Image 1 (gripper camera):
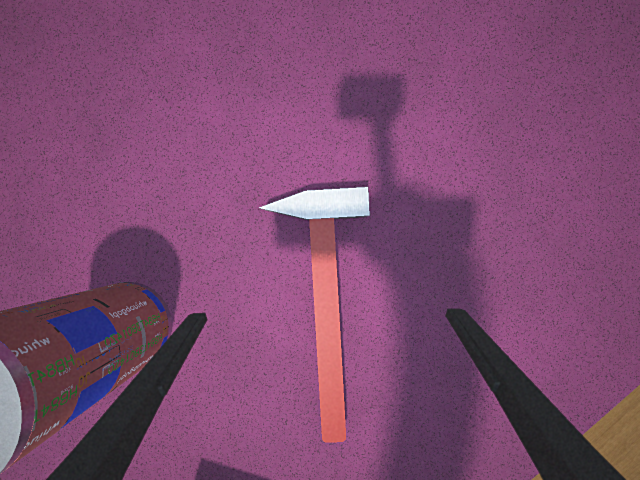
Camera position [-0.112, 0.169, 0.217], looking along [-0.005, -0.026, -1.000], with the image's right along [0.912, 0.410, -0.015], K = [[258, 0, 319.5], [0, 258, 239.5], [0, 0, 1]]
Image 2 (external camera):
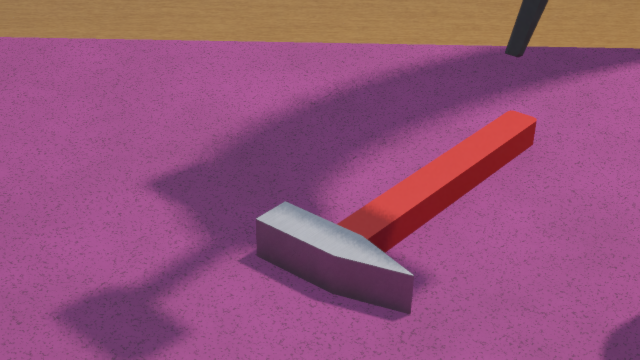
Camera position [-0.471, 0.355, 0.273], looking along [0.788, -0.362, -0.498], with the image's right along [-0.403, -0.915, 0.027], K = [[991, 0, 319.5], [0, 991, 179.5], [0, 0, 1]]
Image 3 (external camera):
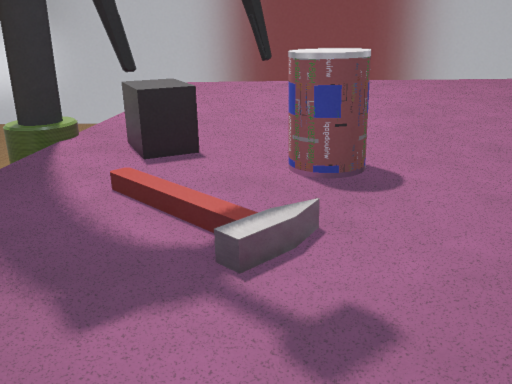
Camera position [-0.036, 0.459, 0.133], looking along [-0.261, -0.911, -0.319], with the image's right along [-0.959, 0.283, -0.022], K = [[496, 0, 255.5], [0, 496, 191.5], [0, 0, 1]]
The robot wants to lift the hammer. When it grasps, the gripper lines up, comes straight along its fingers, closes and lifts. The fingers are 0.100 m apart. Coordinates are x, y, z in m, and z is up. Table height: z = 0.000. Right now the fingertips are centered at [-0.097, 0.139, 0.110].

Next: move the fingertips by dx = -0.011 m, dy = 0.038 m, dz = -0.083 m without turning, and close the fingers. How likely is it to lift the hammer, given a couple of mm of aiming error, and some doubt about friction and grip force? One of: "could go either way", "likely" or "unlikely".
unlikely

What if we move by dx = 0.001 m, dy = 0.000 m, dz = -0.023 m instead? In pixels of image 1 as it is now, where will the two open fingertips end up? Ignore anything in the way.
[228, 302] and [425, 298]
